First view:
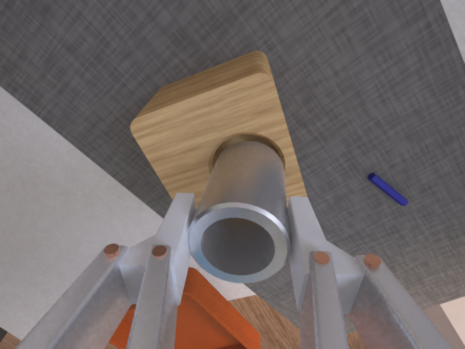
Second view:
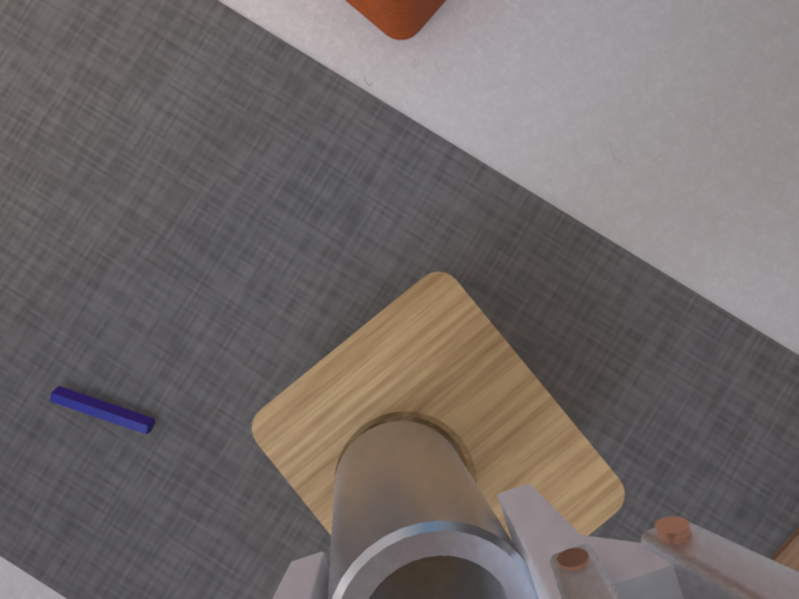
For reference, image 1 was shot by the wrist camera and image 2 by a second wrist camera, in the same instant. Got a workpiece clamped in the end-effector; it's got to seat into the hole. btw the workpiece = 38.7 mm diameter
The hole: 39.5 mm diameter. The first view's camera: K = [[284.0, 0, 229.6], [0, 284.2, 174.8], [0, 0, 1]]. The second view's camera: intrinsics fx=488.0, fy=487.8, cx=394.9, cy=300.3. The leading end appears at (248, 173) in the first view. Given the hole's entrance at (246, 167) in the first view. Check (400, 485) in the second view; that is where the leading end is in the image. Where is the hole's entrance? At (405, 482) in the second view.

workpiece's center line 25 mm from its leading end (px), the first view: (245, 197)
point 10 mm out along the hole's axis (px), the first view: (246, 177)
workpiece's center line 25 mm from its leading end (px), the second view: (411, 528)
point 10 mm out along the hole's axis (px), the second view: (405, 495)
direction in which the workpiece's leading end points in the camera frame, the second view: [-0.10, -0.05, 0.99]
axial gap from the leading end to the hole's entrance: 5 mm
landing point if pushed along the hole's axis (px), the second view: (399, 480)
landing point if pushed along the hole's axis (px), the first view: (248, 169)
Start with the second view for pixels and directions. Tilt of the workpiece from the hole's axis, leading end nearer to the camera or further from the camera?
nearer
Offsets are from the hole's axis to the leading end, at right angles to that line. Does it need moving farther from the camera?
Yes.
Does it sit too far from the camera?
No.
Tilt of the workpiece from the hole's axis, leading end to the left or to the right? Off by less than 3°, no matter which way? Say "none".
left
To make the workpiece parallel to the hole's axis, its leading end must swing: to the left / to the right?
right
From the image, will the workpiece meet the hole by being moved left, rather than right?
No
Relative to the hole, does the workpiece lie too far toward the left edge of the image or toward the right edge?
It lies too far toward the left edge.
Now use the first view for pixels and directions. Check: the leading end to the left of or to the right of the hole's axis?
right
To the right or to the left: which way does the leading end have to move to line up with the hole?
left
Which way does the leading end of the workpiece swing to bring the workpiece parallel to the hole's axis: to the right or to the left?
left
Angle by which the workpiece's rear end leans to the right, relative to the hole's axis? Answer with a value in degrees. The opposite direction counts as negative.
-4
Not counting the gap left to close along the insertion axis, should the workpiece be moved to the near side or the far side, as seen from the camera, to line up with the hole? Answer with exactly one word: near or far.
near
